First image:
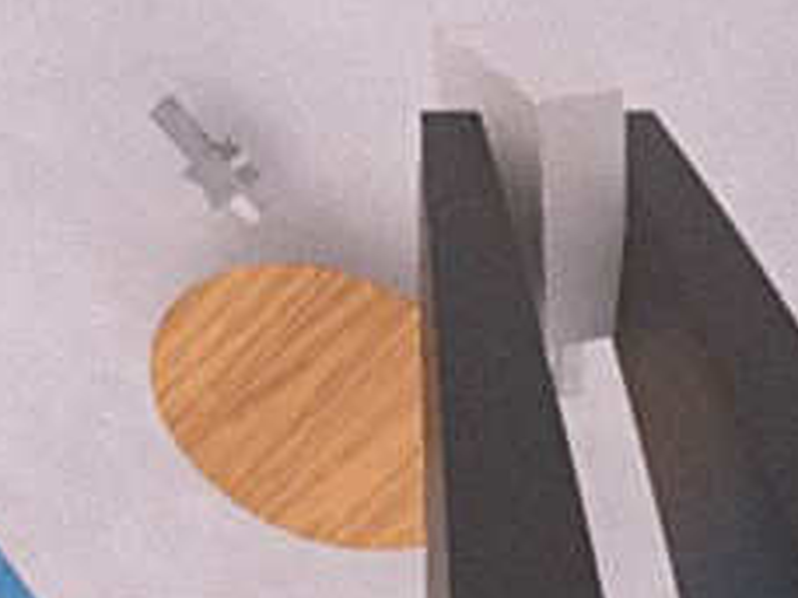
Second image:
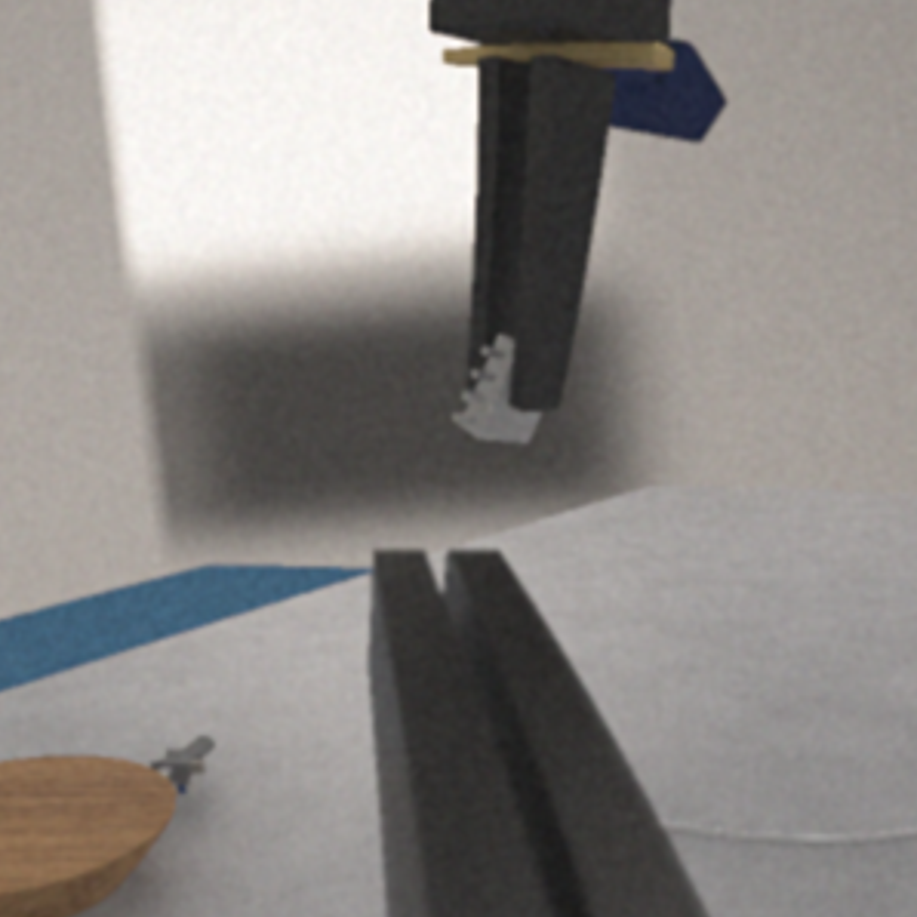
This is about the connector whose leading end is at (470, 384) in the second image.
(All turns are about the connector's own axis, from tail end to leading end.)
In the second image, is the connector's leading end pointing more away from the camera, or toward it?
toward
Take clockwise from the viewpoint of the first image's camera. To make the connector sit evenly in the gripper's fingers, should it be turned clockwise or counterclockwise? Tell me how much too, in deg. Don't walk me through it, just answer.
clockwise, 13.2°
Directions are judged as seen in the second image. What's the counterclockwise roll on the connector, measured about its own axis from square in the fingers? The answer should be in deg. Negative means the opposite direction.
-13.2
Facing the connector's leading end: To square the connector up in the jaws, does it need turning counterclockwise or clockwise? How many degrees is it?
counterclockwise, 13.2°
